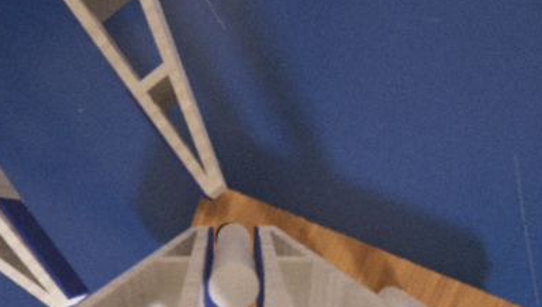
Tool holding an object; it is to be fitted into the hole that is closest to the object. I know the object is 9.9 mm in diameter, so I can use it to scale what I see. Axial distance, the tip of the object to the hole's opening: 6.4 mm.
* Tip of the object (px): (233, 238)
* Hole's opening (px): (230, 238)
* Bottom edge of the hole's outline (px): (230, 253)
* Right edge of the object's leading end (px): (249, 238)
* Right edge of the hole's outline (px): (246, 238)
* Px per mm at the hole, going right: 3.1
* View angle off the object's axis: 9°
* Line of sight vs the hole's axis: 6°
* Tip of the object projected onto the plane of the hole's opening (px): (233, 237)
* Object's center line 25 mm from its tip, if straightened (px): (232, 248)
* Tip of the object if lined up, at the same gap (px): (230, 240)

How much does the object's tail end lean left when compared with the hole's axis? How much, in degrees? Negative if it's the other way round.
-1

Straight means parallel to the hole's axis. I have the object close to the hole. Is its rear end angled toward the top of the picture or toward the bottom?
Bottom
